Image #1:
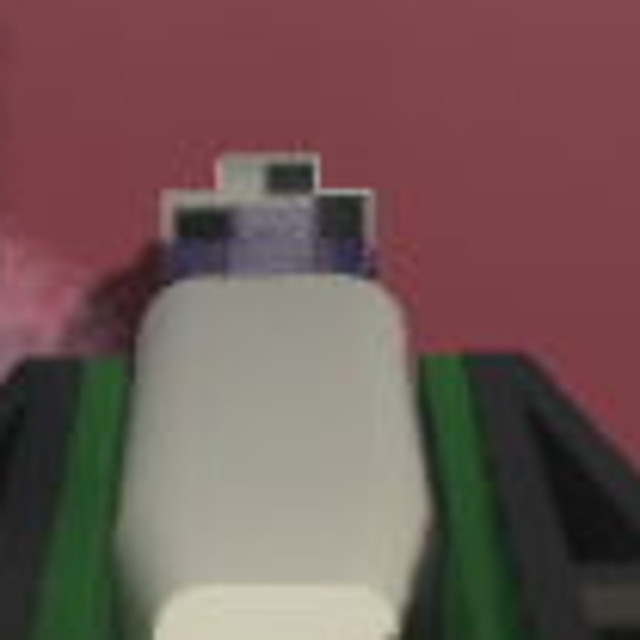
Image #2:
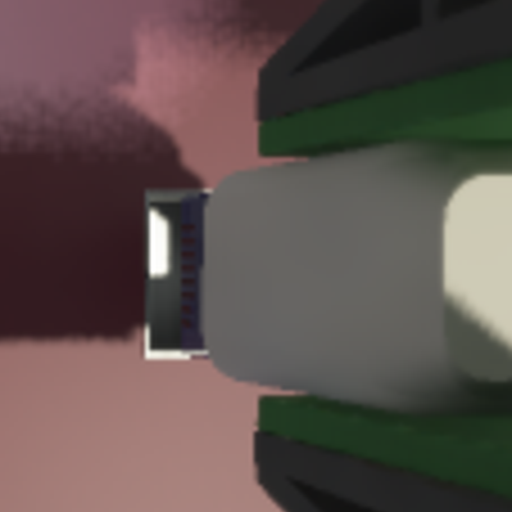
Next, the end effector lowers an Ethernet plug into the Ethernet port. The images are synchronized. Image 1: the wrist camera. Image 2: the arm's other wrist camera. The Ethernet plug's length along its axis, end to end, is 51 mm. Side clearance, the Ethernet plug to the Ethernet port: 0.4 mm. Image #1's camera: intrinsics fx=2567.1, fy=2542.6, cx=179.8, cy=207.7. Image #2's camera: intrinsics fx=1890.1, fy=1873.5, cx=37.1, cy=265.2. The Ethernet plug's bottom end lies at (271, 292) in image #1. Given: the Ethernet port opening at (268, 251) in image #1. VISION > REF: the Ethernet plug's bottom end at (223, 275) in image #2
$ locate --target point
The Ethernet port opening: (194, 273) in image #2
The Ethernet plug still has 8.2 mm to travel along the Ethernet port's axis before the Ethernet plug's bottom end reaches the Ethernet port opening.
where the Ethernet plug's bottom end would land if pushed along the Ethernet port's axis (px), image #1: (270, 252)
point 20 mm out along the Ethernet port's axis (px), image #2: (274, 274)
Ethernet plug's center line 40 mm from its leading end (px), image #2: (437, 277)
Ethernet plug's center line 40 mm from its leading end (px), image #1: (275, 568)

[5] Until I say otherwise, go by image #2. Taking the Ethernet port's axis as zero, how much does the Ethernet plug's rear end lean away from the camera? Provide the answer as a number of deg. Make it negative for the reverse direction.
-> 0
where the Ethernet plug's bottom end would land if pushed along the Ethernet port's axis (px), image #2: (193, 275)
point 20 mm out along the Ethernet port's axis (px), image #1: (270, 356)
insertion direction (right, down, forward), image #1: [0.03, -0.27, 0.96]
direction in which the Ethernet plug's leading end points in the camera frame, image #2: [-0.19, 0.00, 0.98]

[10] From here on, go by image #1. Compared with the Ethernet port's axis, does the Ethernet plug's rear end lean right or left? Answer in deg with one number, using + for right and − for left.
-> 0

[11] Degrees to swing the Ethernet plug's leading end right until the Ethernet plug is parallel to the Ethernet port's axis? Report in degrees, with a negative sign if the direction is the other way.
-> 0
